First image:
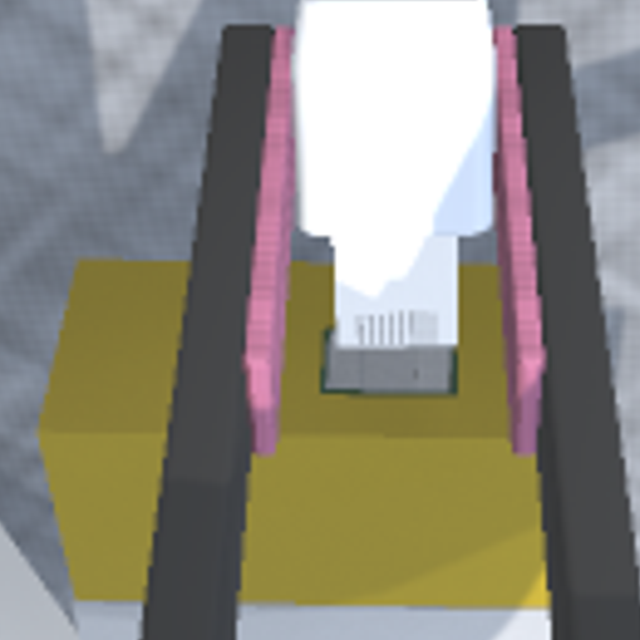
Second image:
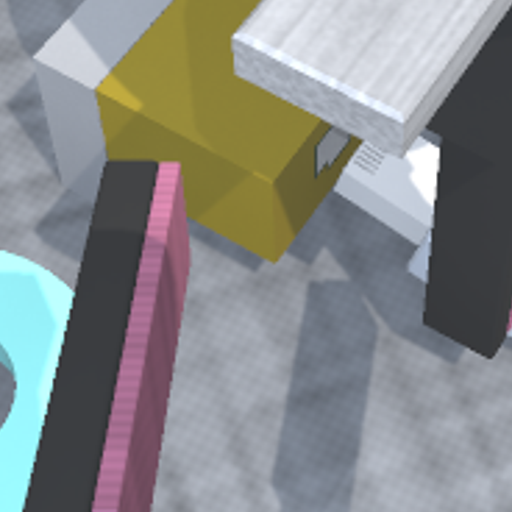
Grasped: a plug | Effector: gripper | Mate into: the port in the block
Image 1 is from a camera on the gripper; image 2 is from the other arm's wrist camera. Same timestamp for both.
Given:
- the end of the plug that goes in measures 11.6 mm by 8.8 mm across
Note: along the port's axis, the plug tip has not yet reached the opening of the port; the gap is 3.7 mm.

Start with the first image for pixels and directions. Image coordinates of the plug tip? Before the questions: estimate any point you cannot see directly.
[397, 327]
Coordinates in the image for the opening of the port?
[389, 361]
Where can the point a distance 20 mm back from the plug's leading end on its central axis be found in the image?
[394, 150]
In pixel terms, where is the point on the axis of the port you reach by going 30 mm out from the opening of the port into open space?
[388, 140]
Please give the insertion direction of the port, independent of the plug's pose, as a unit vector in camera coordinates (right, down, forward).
[0.00, 0.79, 0.62]
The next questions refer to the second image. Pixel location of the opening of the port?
[339, 131]
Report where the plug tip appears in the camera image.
[358, 150]
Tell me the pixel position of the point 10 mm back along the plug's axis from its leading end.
[415, 188]
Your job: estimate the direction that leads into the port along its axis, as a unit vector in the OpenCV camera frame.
[-0.86, -0.44, 0.25]
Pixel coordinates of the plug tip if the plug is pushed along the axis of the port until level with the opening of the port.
[336, 139]
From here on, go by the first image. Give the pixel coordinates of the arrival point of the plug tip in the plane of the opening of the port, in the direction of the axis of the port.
[397, 351]
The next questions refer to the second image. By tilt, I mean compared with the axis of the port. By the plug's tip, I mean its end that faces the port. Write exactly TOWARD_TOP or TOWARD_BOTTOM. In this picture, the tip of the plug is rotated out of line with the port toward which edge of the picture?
TOWARD_TOP
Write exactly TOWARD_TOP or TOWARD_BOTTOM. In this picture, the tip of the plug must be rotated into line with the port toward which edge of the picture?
TOWARD_BOTTOM
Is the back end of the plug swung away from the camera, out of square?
Yes
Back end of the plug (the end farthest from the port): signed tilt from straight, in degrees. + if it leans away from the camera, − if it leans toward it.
12°
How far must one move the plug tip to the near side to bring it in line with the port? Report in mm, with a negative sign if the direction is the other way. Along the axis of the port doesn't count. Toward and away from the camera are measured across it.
0.6
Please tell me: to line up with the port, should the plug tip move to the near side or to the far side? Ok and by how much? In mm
Near side, 0.6 mm
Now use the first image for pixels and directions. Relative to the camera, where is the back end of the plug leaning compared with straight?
Away from the camera
